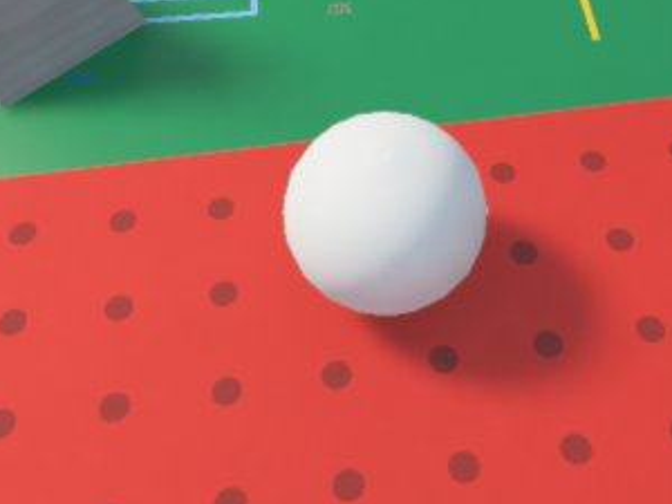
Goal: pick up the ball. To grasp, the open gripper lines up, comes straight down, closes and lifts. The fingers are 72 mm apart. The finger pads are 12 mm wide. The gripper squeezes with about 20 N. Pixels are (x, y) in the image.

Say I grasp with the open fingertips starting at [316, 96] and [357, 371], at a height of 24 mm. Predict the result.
It's held firmly, and lifts cleanly.
